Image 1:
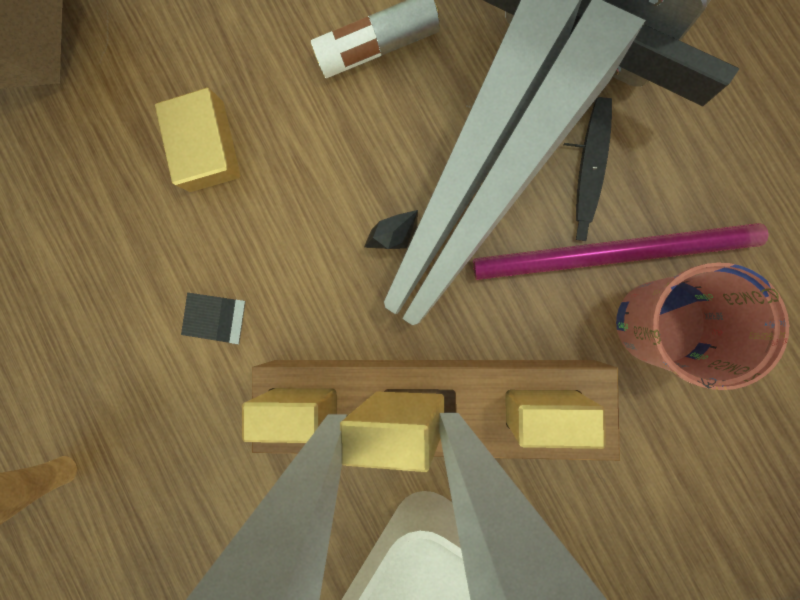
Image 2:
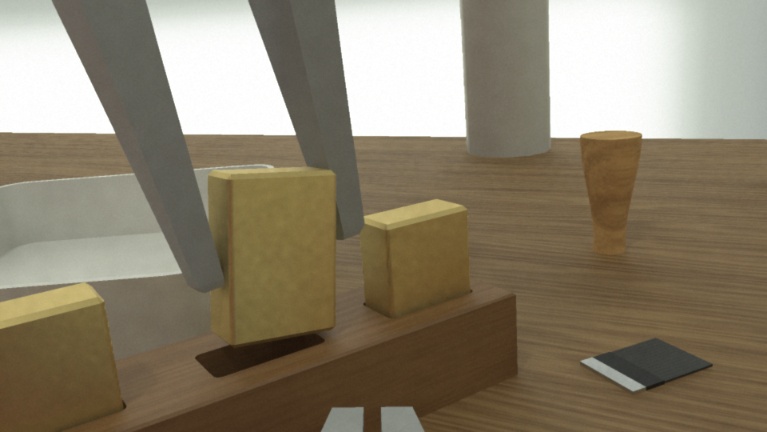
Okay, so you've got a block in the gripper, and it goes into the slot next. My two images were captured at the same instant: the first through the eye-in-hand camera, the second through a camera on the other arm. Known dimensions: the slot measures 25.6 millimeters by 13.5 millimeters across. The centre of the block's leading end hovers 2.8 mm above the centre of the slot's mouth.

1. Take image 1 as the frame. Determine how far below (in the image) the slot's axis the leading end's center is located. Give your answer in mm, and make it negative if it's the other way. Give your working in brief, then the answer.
Leading end at [409, 409], slot at [419, 408]
Gap along the axis ≈ 2.8 mm
Pushed straight in, it lands at [409, 407]
Its miss has a component of 0.3 px up in the image
Scale that way ≈ 2.85 px/mm
Offset = 0.3 / 2.85 = 0.1 mm
So: -0.1

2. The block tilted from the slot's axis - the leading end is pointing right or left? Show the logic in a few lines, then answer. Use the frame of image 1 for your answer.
Leading end at [409, 409]
30 mm back along its center line: [387, 440]
If it were straight, that would be at [401, 435]
The difference has a component of 14.0 px left
At about 3.61 px/mm, that's 14.0 / 3.61 = 3.9 mm
Its rear end leans asin(3.9 / 30) = 7° that way, so its leading end points right
So: right

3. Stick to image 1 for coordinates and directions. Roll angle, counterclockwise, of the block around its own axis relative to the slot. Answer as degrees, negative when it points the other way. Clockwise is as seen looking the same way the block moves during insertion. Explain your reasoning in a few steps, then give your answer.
Across its leading end, its midline runs from [378, 408] to [441, 411]
Matched to the slot, that would run from [378, 408] to [441, 411]
So it's rolled about 0°
So: 0

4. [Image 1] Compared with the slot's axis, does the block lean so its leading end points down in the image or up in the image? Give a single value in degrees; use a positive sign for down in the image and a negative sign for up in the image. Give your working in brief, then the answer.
Leading end at [409, 409]
30 mm back along its center line: [387, 440]
If it were straight, that would be at [401, 435]
The difference has a component of 5.5 px down in the image
At about 3.65 px/mm, that's 5.5 / 3.65 = 1.5 mm
Its rear end leans asin(1.5 / 30) = 3° that way, so its leading end points up in the image
So: -3

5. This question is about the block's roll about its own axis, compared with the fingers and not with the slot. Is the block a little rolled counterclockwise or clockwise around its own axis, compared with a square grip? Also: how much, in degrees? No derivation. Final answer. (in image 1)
counterclockwise, 1 deg
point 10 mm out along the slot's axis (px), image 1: [418, 415]
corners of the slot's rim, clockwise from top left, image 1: [383, 388], [456, 389], [456, 428], [383, 427]
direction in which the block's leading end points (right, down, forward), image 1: [0.22, -0.03, 0.97]
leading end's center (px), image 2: [274, 332]
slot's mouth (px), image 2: [260, 348]
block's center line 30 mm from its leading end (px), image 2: [272, 194]
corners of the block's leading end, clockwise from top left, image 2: [215, 334], [309, 318], [331, 330], [234, 348]
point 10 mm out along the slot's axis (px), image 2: [255, 305]
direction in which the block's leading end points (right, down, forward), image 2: [-0.01, 0.99, 0.14]
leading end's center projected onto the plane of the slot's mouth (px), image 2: [275, 344]

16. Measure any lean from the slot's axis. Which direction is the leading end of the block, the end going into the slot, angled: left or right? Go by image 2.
left
